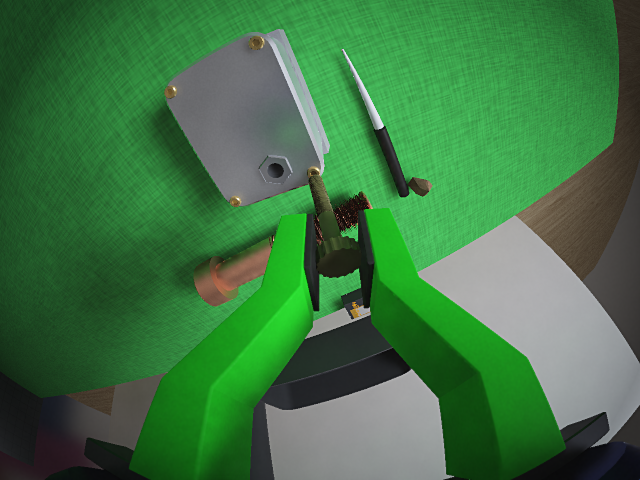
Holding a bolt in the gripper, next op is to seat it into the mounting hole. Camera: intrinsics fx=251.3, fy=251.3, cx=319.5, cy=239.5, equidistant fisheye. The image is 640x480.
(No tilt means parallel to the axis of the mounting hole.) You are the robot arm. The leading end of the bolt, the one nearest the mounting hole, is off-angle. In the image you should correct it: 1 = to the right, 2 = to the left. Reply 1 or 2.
1
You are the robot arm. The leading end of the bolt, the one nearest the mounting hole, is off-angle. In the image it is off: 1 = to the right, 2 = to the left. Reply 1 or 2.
2
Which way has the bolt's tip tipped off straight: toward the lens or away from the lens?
Toward the lens, by 5°.
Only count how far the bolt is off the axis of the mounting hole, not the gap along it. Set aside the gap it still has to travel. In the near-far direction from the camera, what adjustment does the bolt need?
Move it nearer the camera.
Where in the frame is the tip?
(315, 180)
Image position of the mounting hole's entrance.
(275, 170)
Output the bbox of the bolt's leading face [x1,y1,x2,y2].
[308, 174, 322, 185]
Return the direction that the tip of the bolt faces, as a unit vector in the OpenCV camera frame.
[-0.18, -0.73, 0.66]
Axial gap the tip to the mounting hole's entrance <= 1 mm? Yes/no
Yes
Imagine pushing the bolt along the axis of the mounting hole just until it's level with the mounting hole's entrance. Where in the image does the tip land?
(315, 179)
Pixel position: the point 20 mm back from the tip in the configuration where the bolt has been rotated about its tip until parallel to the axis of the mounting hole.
(316, 207)
